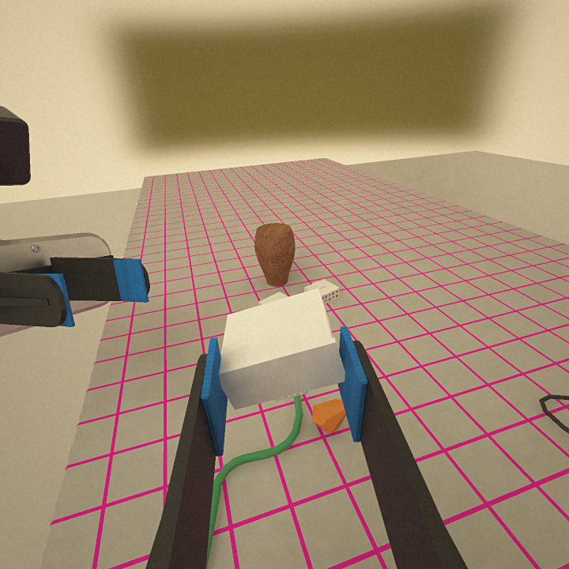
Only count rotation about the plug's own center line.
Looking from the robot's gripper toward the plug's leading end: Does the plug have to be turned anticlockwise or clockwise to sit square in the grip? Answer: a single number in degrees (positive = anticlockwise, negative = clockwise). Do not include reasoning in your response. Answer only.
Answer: -15
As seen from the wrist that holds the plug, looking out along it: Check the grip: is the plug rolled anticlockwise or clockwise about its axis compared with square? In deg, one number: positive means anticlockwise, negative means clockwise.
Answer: 15
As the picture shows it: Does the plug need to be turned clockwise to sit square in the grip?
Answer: yes
